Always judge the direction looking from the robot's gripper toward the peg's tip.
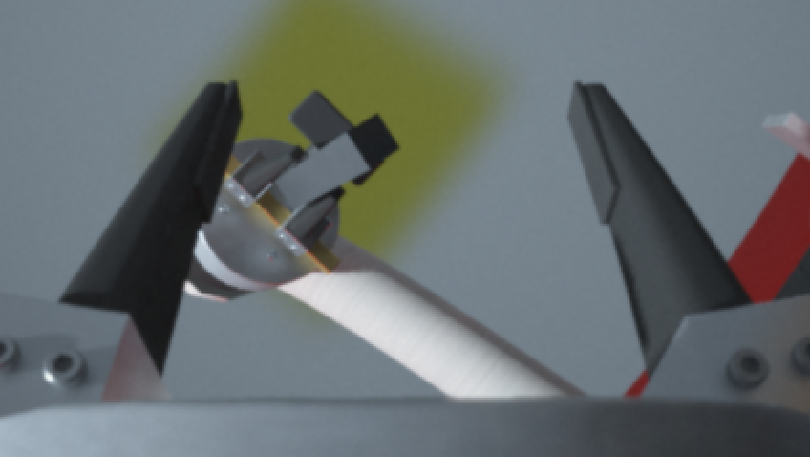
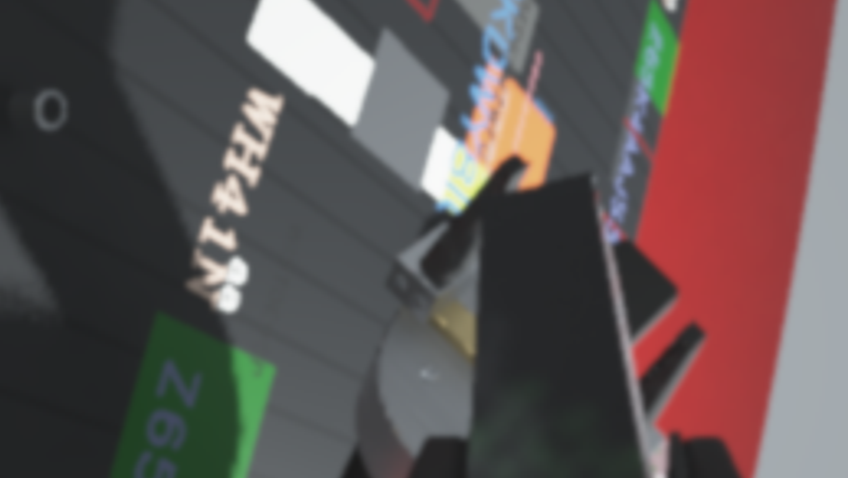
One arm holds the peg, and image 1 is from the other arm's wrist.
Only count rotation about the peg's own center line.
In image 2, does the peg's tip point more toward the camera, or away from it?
away

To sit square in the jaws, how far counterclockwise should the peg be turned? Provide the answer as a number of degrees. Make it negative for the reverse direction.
-13
